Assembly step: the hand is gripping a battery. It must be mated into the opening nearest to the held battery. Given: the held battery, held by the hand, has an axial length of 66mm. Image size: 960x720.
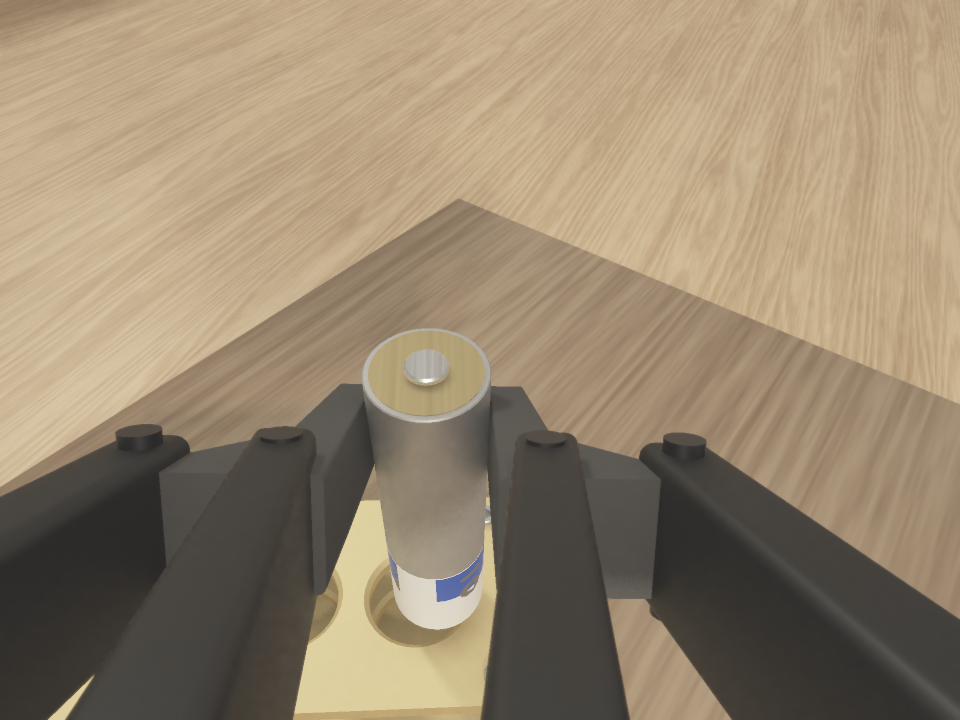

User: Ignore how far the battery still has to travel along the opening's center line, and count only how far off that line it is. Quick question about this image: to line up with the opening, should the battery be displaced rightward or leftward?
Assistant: It should be displaced leftward.

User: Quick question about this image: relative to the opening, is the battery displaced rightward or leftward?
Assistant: It's displaced rightward.

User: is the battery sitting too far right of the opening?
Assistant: yes

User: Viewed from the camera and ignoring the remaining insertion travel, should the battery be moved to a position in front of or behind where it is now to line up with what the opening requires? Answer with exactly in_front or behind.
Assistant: behind

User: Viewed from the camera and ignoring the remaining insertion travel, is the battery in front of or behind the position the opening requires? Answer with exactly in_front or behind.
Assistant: in_front

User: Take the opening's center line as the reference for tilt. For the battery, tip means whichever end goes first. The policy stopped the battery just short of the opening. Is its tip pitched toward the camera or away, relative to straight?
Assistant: Its tip is pitched away from the camera.

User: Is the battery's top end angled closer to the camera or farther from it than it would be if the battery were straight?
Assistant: It's angled closer to the camera.
